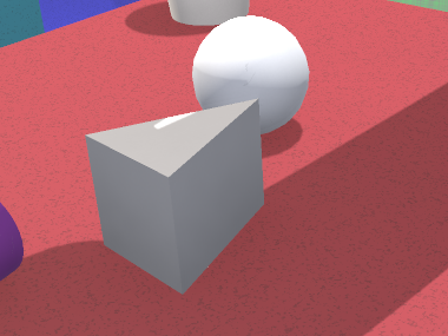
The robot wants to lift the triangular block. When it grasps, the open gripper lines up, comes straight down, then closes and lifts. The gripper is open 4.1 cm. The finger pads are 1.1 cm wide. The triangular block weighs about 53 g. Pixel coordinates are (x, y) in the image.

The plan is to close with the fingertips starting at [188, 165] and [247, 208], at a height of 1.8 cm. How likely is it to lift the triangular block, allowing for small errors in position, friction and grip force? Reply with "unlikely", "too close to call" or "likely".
likely
